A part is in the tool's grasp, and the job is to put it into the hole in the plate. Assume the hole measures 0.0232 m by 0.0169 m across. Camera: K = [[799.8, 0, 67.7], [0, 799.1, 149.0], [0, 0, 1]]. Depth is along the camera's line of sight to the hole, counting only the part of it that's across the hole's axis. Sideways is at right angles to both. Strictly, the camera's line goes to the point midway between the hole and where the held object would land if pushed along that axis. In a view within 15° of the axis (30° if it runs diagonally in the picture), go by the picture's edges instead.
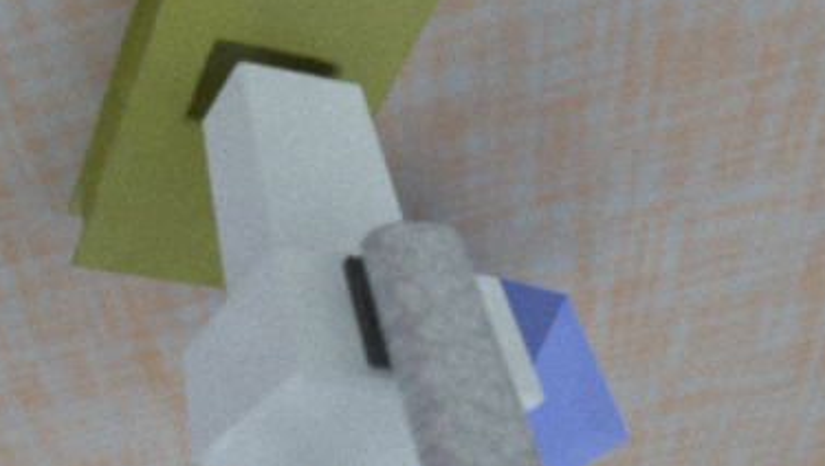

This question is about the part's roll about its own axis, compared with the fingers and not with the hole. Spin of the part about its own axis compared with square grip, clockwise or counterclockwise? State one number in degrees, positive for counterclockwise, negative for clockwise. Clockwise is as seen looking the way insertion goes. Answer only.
-4
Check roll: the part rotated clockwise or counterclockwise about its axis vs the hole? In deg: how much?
0°
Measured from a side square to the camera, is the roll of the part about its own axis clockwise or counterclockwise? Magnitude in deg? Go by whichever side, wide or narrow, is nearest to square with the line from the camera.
35° clockwise
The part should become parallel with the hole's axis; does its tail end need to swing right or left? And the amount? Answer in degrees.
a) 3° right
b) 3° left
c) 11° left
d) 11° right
d
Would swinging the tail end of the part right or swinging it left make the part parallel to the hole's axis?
Right
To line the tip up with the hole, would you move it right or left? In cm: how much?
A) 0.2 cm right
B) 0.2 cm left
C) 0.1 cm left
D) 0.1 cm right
B
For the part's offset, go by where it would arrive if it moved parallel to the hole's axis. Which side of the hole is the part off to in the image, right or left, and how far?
Right, 2 mm
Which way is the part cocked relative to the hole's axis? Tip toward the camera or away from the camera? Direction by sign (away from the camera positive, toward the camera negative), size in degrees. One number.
-13
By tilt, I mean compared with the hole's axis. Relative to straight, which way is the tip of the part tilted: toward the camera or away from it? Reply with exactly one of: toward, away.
toward
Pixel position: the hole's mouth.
(261, 95)
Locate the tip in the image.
(279, 106)
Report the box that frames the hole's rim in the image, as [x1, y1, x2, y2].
[185, 40, 340, 144]
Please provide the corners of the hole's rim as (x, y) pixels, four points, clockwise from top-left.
(217, 40), (340, 67), (301, 144), (185, 122)
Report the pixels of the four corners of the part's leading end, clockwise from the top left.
(239, 61), (363, 86), (315, 145), (200, 124)
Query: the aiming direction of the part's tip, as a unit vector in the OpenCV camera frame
[0.00, -0.77, 0.63]
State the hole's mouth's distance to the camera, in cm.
14.9 cm
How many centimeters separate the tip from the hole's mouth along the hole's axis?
0.5 cm
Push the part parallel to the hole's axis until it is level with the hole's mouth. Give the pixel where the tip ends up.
(272, 92)
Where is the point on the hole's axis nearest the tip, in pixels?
(268, 108)
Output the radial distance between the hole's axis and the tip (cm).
0.2
